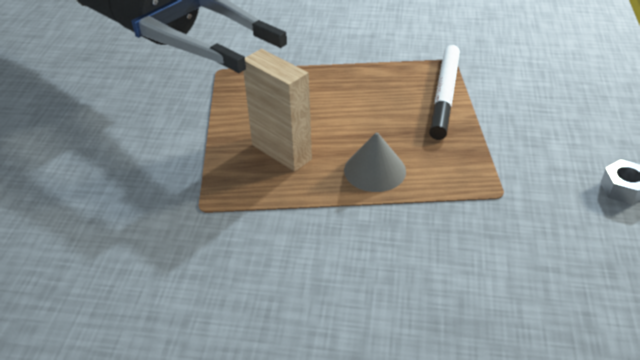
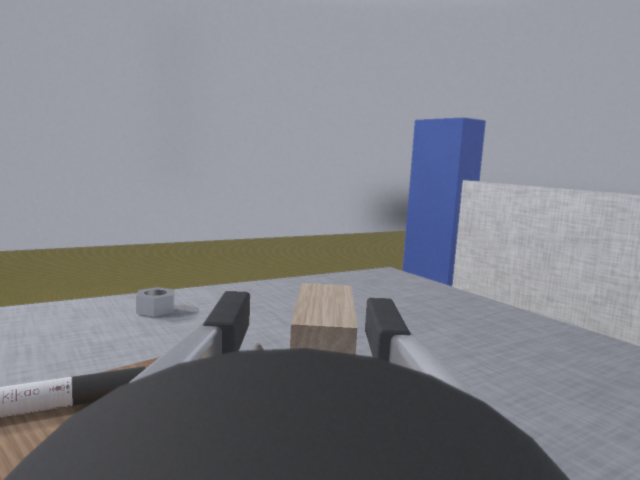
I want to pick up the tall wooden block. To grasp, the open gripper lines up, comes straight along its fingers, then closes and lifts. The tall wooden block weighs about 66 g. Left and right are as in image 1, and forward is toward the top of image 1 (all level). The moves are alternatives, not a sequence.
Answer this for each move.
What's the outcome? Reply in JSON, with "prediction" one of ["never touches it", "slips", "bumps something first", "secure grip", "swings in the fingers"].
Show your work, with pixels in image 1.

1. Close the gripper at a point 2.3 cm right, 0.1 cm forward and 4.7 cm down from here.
Open fingertips: (277, 108) and (308, 87)
Their height above the table: 4.6 cm
Way in: a finger hits the tall wooden block at (250, 97).
Answer: {"prediction": "bumps something first"}

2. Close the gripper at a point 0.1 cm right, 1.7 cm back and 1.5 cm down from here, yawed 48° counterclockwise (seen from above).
Open fingertips: (263, 65) and (266, 93)
Their height above the table: 7.9 cm
Way in: a finger hits the tall wooden block at (255, 71).
Answer: {"prediction": "bumps something first"}

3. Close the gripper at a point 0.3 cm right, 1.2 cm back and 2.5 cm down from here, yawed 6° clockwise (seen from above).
Open fingertips: (250, 95) and (286, 76)
Their height above the table: 6.8 cm
Way in: clear.
The fingers overlap it by 1.9 cm from their tips.
Width at the pads: 2.2 cm
Once gripped, the pads press on it head-on.
Weight: about 66 g
Center of mass: (278, 111)
The pads can hold that.
Answer: {"prediction": "secure grip"}
